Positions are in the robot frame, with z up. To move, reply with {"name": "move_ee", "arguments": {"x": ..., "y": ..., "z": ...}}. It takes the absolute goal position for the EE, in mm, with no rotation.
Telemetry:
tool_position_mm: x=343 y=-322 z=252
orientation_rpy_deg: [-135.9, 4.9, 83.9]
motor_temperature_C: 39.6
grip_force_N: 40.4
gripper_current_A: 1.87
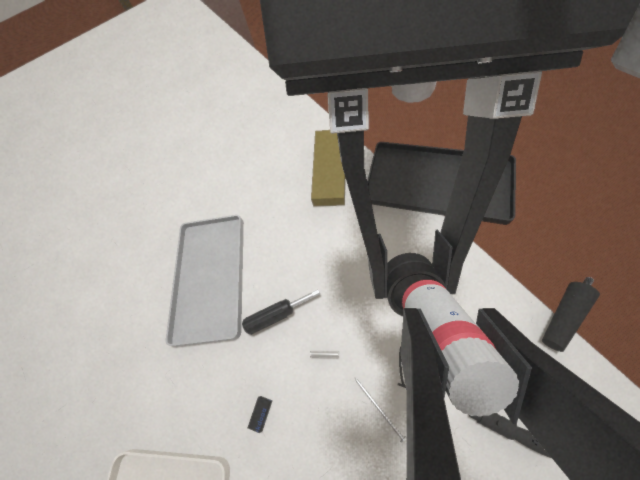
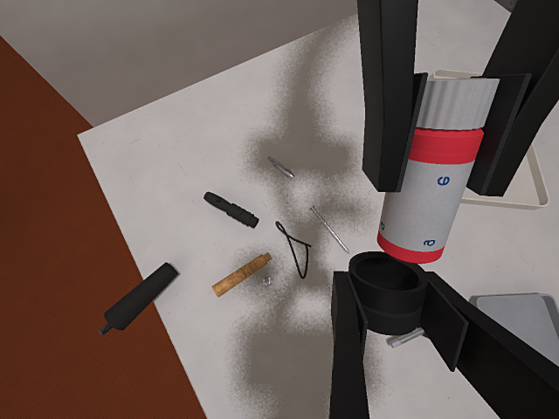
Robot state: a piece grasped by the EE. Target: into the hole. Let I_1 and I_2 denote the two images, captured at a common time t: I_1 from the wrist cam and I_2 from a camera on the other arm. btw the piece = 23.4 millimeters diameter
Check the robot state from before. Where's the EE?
x=343 y=-322 z=252
